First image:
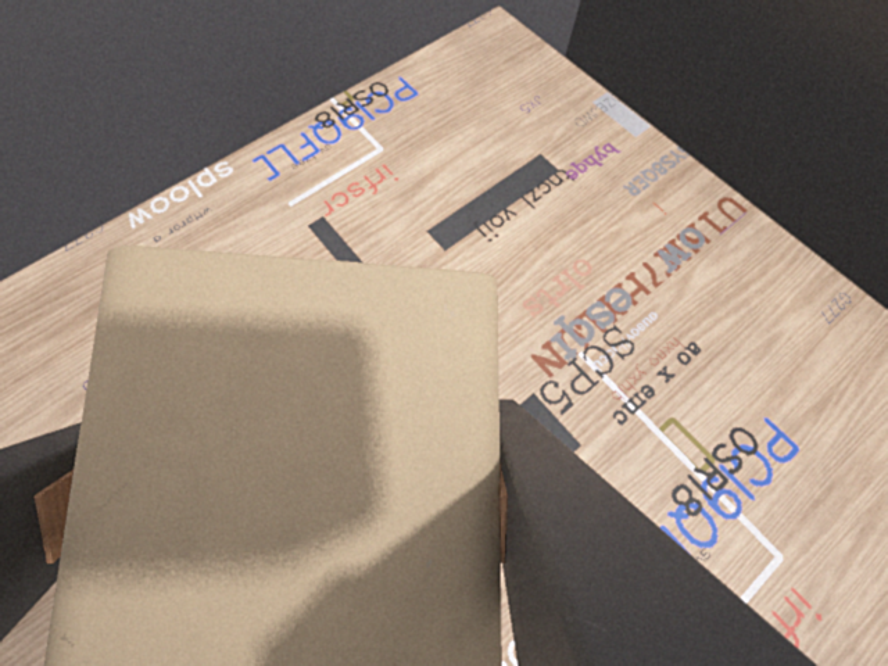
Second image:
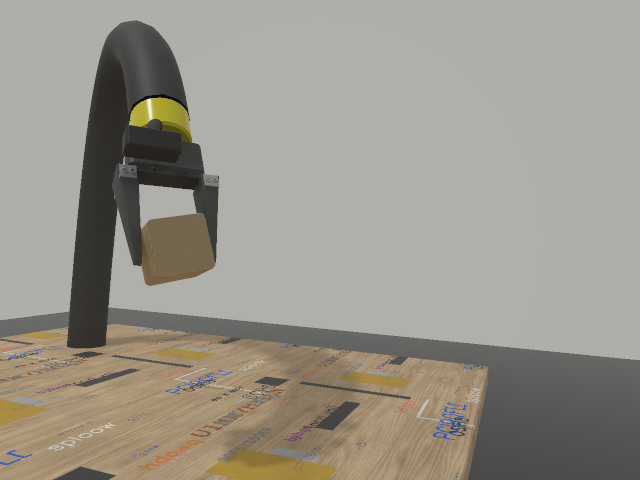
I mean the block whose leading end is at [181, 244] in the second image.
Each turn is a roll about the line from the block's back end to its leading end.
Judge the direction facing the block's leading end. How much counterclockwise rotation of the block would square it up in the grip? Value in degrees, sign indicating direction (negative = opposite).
-12

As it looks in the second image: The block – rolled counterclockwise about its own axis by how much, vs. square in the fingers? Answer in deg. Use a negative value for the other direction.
12

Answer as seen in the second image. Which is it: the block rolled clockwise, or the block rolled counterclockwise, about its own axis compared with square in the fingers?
counterclockwise

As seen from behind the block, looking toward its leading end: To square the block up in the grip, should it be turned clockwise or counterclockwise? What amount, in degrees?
counterclockwise, 12°
